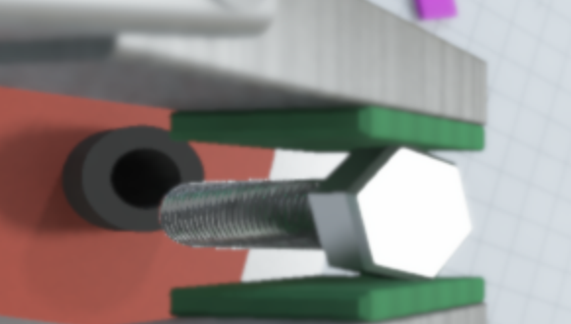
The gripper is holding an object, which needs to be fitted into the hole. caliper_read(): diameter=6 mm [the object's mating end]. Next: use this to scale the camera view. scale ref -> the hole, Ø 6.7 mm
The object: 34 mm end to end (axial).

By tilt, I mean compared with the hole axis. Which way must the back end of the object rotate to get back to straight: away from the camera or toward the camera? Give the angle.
Toward the camera, 5°
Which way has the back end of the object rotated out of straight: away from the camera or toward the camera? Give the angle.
Away from the camera, 5°
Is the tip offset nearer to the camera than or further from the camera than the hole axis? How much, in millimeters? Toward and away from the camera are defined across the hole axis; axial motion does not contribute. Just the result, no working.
Nearer, 3 mm
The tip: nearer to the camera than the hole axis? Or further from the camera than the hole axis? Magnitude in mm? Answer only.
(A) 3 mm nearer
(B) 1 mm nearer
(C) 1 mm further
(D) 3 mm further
A
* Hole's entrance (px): (146, 178)
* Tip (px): (192, 215)
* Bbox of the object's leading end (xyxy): [158, 183, 225, 246]
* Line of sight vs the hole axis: 17°
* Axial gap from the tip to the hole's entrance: 22 mm
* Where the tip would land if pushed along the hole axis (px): (115, 214)
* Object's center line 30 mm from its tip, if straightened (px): (351, 215)
